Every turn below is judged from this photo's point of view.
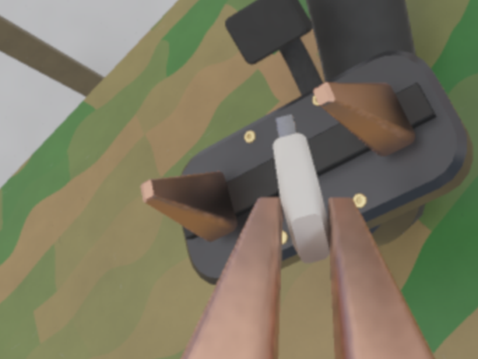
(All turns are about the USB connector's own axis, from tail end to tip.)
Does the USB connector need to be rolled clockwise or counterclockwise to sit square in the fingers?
Clockwise
